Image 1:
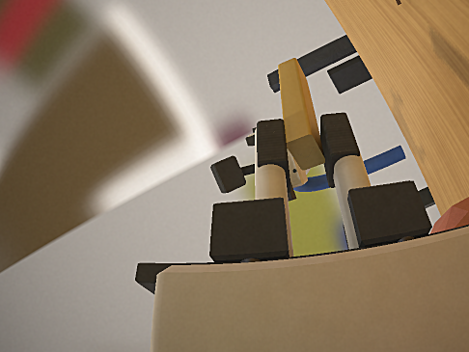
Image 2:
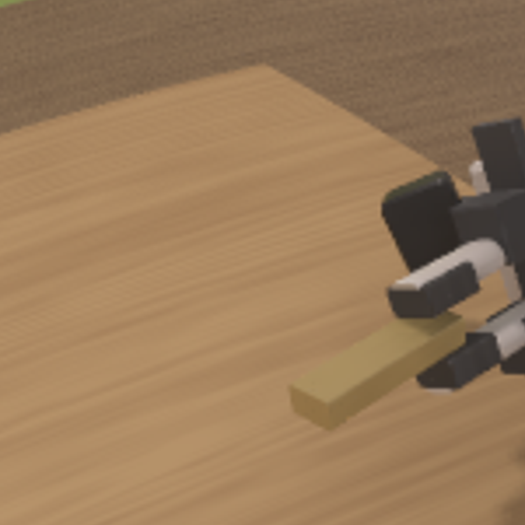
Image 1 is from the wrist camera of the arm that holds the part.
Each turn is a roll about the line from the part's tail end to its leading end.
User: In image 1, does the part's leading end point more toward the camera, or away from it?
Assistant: away
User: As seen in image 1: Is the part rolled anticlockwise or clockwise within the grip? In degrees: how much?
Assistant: anticlockwise, 20.2°
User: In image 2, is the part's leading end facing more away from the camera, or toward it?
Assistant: toward
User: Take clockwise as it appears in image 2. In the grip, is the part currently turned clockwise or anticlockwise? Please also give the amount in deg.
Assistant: clockwise, 20.2°
